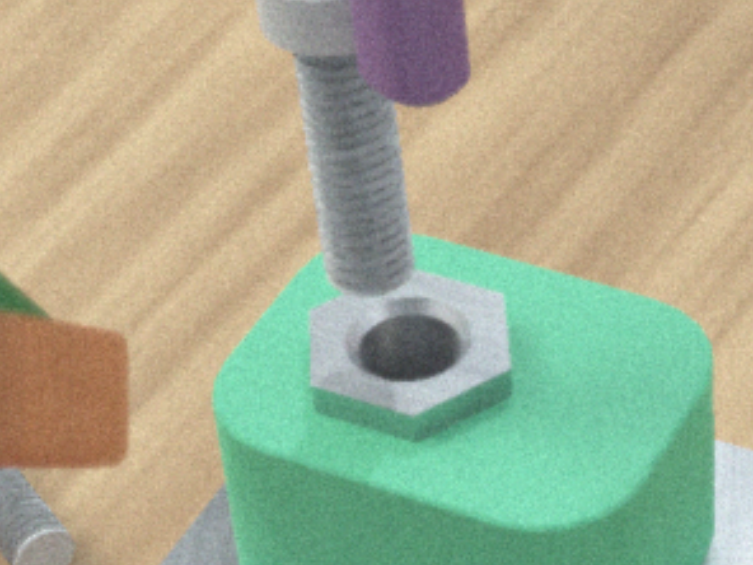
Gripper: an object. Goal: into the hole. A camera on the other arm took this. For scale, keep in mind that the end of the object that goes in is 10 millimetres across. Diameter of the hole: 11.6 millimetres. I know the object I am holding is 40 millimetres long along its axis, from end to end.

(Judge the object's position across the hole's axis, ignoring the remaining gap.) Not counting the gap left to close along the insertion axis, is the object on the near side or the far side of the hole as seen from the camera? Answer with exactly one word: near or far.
near
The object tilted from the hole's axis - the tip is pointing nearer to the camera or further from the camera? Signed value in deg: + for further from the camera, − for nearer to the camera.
-3
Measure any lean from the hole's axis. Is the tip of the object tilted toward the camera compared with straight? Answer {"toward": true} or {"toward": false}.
{"toward": true}
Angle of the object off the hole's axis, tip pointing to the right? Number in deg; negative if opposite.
1
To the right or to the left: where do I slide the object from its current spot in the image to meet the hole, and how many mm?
To the right, 3.4 mm
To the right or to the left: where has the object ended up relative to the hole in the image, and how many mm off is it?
To the left, 3.4 mm
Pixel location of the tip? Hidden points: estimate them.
[370, 271]
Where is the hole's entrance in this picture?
[408, 338]
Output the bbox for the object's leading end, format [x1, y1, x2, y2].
[326, 244, 414, 298]
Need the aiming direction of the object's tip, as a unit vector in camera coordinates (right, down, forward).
[0.08, 0.73, 0.67]
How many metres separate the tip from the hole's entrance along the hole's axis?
0.0117 m
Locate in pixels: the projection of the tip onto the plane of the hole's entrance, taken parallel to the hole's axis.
[379, 352]
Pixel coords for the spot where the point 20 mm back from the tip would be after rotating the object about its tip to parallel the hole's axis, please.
[353, 122]
